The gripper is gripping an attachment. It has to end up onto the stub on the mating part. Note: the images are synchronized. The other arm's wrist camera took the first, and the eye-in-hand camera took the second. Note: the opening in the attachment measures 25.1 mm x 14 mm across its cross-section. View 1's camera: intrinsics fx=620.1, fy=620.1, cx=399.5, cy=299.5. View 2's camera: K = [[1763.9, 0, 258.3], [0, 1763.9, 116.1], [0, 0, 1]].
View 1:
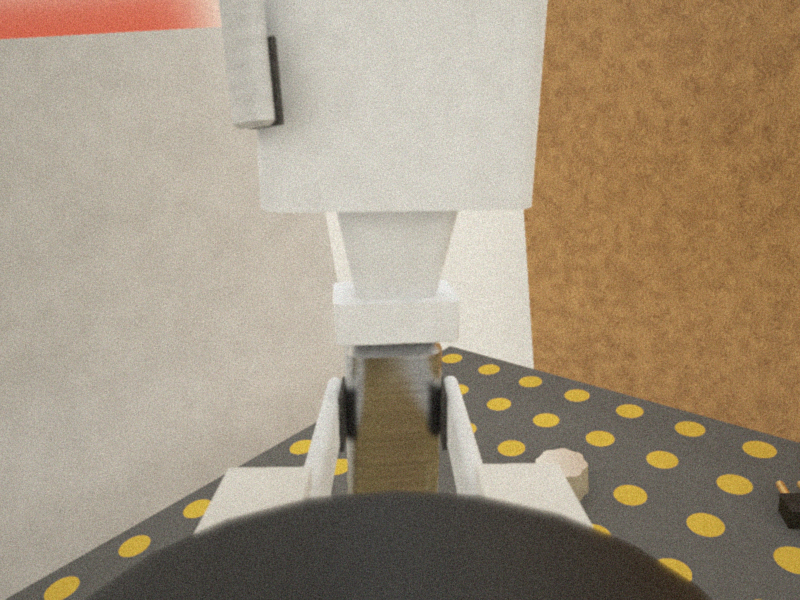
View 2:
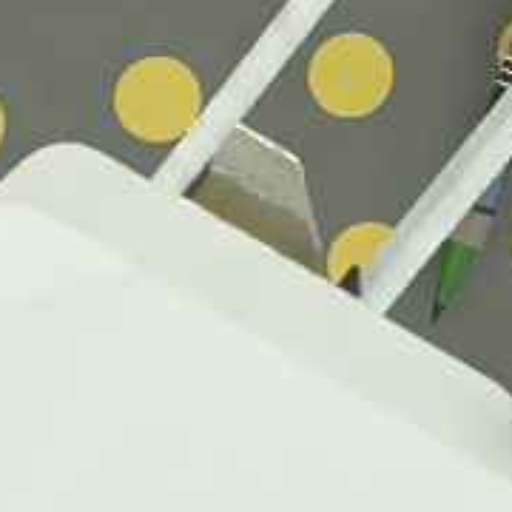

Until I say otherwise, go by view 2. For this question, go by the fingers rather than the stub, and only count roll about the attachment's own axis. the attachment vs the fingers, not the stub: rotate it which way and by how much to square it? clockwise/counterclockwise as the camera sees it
counterclockwise, 29°
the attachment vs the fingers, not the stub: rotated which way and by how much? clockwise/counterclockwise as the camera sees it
clockwise, 29°
